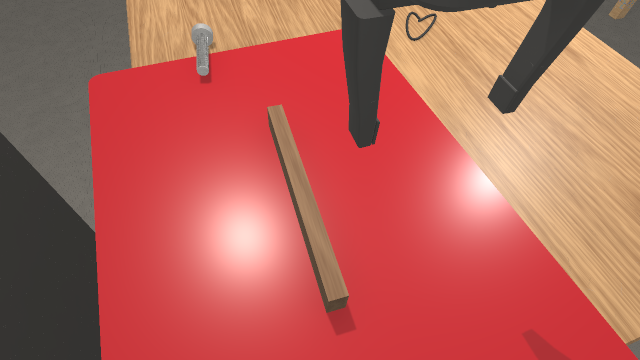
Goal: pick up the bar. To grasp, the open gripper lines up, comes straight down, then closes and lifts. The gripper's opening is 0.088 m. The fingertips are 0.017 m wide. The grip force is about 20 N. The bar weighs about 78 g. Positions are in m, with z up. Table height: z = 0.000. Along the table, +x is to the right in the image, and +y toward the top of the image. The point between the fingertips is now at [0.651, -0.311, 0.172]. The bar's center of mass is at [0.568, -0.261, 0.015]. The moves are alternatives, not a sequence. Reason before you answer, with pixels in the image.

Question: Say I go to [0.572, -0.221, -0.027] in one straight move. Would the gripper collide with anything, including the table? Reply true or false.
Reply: Path of the gripper's tip: [434, 119] to [305, 186]
Height above the table: 0.172 m to -0.027 m
After 0.202 m, a finger hits the table at [354, 177].
Answer: true

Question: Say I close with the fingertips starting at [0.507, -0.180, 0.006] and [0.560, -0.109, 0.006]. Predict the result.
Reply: Open fingertips: [251, 140] and [297, 101]
Their height above the table: 0.006 m
Way in: clear.
The fingers overlap it by 0.025 m from their tips.
They meet a corner or a slope.
That's too steep for friction to hold.
Answer: It slips out as the fingers close.

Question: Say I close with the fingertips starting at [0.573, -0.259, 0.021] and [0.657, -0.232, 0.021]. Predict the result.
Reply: Open fingertips: [305, 188] and [384, 170]
Their height above the table: 0.021 m
Way in: a finger hits the bar at [307, 189].
Answer: A finger hits the bar on the way in.

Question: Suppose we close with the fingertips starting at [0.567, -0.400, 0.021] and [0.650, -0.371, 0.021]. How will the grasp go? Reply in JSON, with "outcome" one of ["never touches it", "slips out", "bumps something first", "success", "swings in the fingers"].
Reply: Open fingertips: [293, 334] and [393, 299]
Their height above the table: 0.021 m
Way in: clear.
Between the pads: nothing. They close 0.003 m to the side of it.
Answer: {"outcome": "never touches it"}

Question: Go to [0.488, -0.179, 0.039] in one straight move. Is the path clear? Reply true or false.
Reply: Path of the gripper's tip: [434, 119] to [230, 118]
Height above the table: 0.172 m to 0.039 m
Nothing is in the way.
Answer: true

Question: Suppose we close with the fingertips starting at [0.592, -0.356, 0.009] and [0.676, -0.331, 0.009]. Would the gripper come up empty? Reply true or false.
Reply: Open fingertips: [324, 285] and [413, 261]
Their height above the table: 0.009 m
Way in: a finger hits the bar at [327, 285].
Answer: true
